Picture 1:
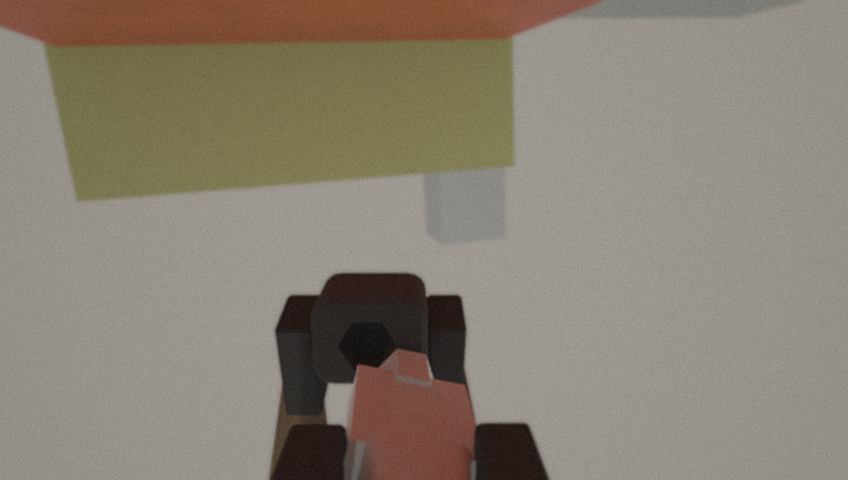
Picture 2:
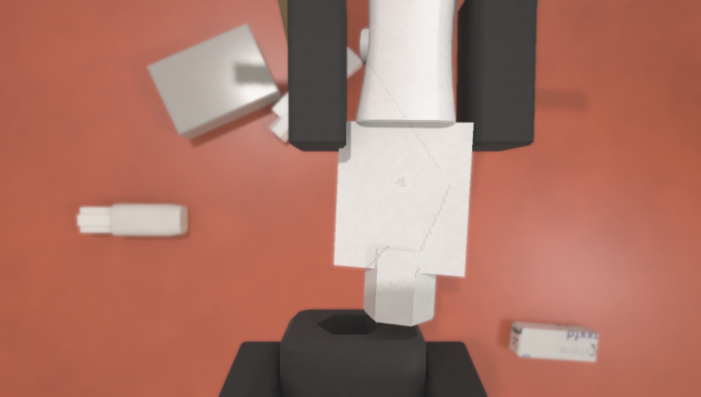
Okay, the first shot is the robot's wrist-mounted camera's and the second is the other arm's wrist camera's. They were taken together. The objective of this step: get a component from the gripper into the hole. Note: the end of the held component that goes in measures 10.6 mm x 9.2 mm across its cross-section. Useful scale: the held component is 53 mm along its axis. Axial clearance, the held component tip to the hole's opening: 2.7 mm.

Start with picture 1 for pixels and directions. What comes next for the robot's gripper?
Swing the component's back end 2.6° to the left, pivoting on its tip. Turn it 13.7° anticlockwise, as seen from its back end. Shift the component 0.75 cm to the left and 0.33 cm toward the viewer. Then guide it straight in.
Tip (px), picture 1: (405, 372)
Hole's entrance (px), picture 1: (367, 346)
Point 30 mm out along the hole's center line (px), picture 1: (348, 445)
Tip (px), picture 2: (397, 315)
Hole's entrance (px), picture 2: (350, 323)
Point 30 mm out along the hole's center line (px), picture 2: (350, 134)
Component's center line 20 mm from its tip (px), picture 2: (404, 182)
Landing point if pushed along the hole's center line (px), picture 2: (397, 332)
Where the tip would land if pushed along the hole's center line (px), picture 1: (405, 366)
